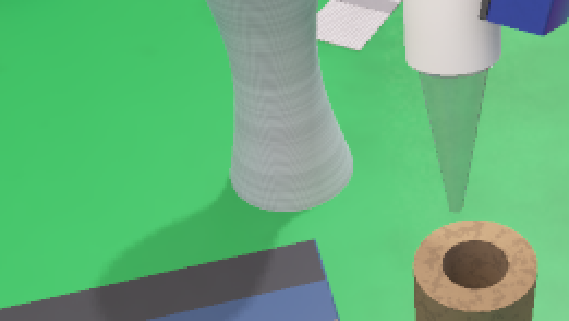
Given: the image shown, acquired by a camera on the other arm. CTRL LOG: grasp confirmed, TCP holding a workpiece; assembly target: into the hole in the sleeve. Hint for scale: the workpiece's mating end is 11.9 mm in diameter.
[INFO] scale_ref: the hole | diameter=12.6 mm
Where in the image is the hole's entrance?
[475, 264]
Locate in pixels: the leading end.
[455, 209]
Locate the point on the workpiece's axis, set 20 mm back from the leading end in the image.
[453, 106]
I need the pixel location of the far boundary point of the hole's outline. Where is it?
[475, 240]
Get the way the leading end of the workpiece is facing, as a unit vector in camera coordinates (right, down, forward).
[0.07, 0.79, 0.61]
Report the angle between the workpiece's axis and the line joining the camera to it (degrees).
58
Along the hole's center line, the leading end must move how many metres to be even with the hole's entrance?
0.013 m
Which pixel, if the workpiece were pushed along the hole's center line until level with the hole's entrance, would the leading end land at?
[455, 259]
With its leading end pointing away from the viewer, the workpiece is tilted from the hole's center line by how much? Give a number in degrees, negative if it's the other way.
-13
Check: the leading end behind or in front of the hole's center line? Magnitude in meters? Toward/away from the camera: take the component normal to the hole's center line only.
0.001 m behind
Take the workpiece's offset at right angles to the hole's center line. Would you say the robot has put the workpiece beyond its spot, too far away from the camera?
Yes
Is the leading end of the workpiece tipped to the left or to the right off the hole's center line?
Right
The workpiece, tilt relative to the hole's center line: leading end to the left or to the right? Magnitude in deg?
2° right
